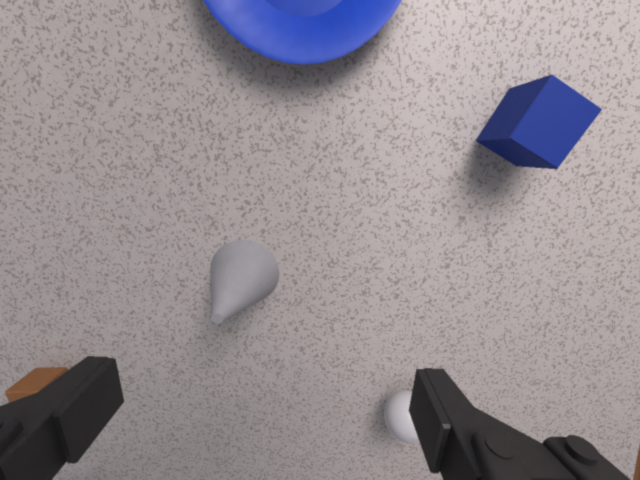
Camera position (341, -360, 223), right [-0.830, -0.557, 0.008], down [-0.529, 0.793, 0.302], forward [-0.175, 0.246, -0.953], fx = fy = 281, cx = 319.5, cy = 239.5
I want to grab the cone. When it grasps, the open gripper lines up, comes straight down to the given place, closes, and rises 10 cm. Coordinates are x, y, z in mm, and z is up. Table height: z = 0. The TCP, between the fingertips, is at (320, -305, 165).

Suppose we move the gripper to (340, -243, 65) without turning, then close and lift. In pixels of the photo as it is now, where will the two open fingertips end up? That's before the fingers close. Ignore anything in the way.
(158, 308) and (276, 313)

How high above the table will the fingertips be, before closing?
65 mm

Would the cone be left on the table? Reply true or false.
false

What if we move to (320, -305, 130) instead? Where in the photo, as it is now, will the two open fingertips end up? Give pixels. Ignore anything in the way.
(183, 307) and (382, 315)

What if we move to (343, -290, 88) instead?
(166, 262) and (311, 268)

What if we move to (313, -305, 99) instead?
(225, 280) and (379, 286)

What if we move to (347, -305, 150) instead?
(67, 299) and (326, 310)

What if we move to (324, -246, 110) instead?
(141, 371) and (295, 376)

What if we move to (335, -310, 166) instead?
(62, 342) and (377, 354)
